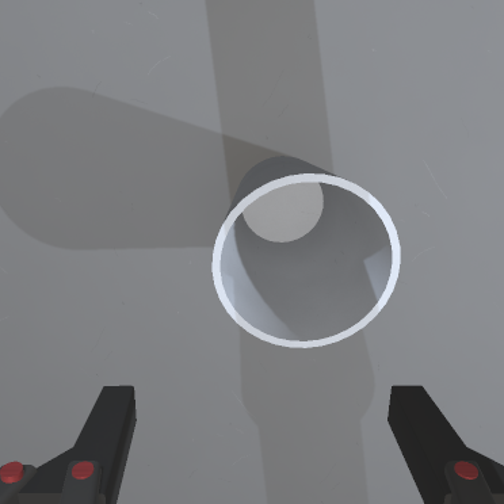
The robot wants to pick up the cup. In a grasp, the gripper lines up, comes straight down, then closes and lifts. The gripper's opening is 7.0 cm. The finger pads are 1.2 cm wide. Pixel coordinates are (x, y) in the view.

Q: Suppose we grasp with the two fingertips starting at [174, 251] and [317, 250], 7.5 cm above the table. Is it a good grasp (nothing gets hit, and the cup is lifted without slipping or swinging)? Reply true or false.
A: true
